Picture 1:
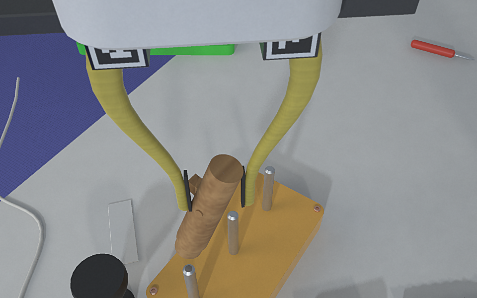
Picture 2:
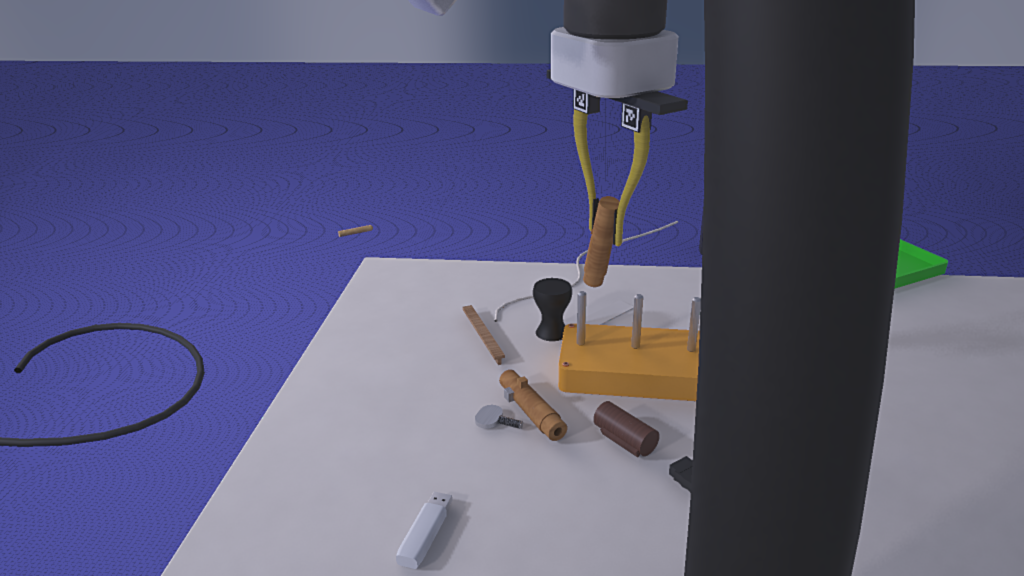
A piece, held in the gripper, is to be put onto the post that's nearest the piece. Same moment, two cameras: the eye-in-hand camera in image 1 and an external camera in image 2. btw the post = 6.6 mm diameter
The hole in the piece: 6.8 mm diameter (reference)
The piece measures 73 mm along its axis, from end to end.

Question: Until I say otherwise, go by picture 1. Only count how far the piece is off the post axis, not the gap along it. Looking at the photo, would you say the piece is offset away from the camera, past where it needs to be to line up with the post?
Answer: Yes

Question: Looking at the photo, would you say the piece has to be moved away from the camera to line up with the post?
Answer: No

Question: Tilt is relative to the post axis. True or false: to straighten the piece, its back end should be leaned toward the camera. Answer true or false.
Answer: false

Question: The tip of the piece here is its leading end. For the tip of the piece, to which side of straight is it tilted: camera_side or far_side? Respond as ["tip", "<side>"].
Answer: ["tip", "far_side"]

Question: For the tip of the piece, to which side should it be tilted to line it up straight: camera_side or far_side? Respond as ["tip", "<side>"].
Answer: ["tip", "camera_side"]

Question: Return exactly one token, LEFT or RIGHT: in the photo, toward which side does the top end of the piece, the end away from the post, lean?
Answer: RIGHT

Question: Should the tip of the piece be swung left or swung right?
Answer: It should be swung right.

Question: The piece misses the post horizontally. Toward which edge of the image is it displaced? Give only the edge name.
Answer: right

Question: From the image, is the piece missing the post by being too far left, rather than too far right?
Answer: No
